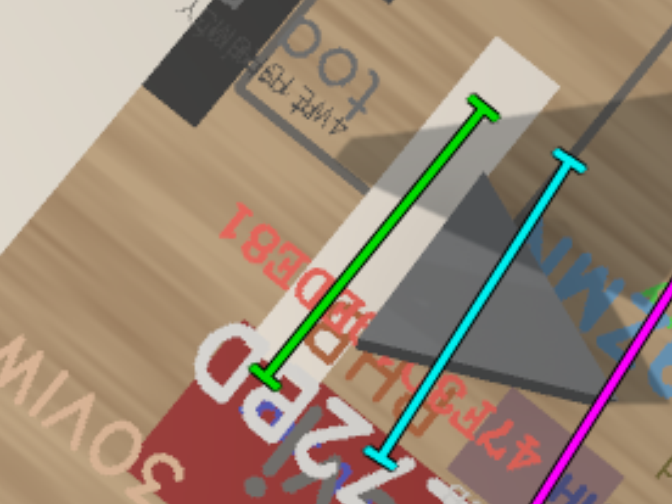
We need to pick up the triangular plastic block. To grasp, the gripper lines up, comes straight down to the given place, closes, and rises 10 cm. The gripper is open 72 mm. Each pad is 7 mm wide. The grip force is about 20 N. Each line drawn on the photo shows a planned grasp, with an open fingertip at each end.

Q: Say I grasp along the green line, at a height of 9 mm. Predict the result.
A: The fingers miss it, and close on air.
